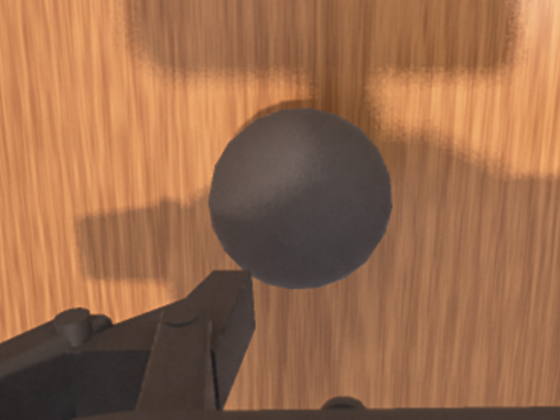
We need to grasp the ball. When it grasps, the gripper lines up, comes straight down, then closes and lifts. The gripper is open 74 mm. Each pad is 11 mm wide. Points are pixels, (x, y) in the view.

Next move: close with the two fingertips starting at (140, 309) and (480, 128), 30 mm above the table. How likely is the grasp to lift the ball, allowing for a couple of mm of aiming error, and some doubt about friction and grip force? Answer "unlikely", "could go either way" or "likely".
could go either way
